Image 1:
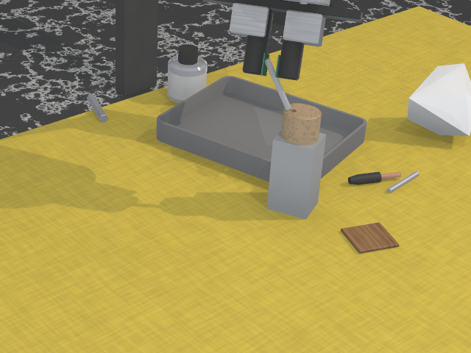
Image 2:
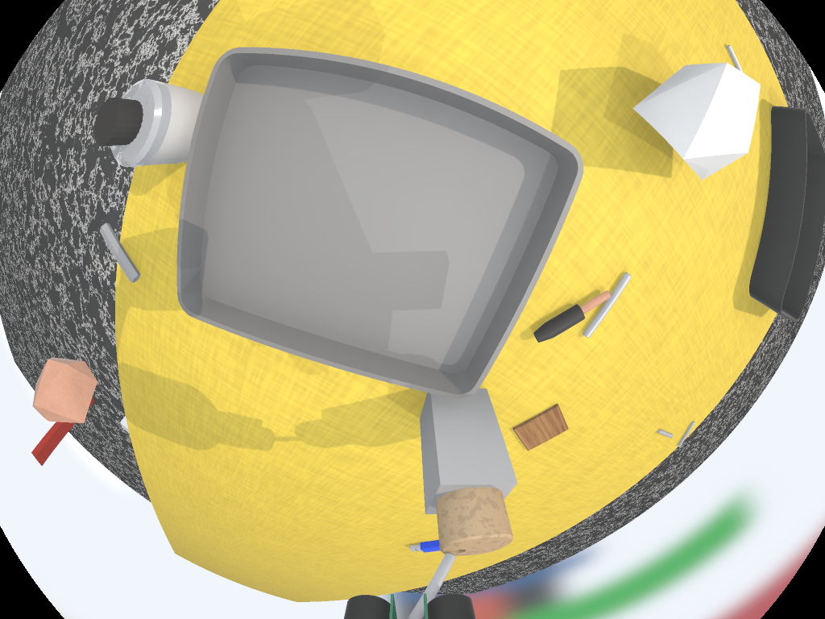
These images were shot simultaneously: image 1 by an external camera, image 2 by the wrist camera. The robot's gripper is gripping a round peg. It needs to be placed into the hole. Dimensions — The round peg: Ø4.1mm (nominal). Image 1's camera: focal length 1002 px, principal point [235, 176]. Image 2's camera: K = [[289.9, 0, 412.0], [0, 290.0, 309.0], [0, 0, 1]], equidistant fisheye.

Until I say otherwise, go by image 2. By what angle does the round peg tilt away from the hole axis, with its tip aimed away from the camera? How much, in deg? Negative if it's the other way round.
7
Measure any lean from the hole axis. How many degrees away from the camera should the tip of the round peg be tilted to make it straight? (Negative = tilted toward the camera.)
-7°
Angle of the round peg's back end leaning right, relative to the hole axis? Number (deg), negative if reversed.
-28
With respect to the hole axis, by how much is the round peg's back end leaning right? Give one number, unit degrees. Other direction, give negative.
-28
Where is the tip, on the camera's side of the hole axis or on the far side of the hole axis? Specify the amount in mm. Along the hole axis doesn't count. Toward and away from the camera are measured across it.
far side, 0.2 mm
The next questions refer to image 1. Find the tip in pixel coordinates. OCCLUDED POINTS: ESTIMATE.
[288, 109]
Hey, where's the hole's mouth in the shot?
[293, 110]
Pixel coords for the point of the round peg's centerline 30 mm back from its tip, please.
[271, 70]
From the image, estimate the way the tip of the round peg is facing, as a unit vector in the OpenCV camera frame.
[0.41, 0.85, 0.33]
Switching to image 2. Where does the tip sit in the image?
[451, 554]
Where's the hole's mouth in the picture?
[459, 551]
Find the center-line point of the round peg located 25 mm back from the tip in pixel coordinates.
[419, 611]
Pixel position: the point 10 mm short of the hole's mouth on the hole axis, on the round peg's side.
[462, 575]
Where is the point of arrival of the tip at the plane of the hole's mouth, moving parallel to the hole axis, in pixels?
[451, 552]
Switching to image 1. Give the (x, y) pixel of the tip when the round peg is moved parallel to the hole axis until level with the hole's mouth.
[288, 110]
